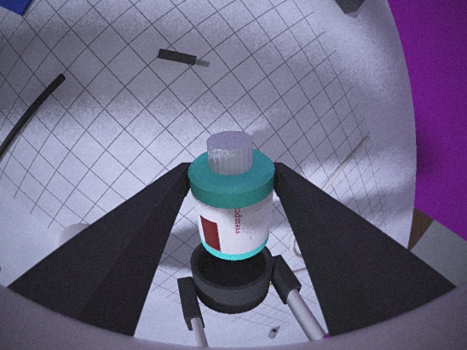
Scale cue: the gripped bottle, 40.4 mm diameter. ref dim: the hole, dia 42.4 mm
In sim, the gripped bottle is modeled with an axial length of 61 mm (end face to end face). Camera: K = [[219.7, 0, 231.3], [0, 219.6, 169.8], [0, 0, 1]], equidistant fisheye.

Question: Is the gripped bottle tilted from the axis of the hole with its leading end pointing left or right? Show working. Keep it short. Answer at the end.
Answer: Leading end at (234, 234)
50 mm back along its center line: (230, 161)
If it were straight, that would be at (234, 153)
The difference has a component of 3.7 px left
At about 2.1 px/mm, that's 3.7 / 2.1 = 1.8 mm
Its rear end leans asin(1.8 / 50) = 2° that way, so its leading end points right
Final answer: Right
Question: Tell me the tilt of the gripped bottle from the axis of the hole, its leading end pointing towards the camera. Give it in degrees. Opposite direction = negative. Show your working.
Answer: Leading end at (234, 234)
50 mm back along its center line: (230, 161)
If it were straight, that would be at (234, 153)
The difference has a component of 6.1 px closer to the camera
At about 0.65 px/mm, that's 6.1 / 0.65 = 9.4 mm
Its rear end leans asin(9.4 / 50) = 11° that way, so its leading end points farther from the camera
Final answer: -11
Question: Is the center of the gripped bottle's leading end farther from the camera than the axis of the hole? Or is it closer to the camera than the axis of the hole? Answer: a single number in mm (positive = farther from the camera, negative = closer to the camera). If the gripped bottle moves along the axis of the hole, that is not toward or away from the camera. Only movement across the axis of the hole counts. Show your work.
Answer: Leading end at (234, 234), hole at (231, 258)
Gap along the axis ≈ 15.0 mm
Pushed straight in, it lands at (235, 252)
Its miss has a component of 5.7 px farther from the camera
Scale that way ≈ 1.08 px/mm
Offset = 5.7 / 1.08 = 5.3 mm
Final answer: 5.3
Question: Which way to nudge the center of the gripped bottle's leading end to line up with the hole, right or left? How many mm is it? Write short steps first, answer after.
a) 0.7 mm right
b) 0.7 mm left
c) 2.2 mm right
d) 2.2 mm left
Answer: Leading end at (234, 234), hole at (231, 258)
Gap along the axis ≈ 15.0 mm
Pushed straight in, it lands at (235, 252)
Its miss has a component of 3.6 px right
Scale that way ≈ 1.61 px/mm
Offset = 3.6 / 1.61 = 2.2 mm
Final answer: d
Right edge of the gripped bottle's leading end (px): (265, 232)
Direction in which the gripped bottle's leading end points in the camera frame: [0.05, 0.84, 0.53]
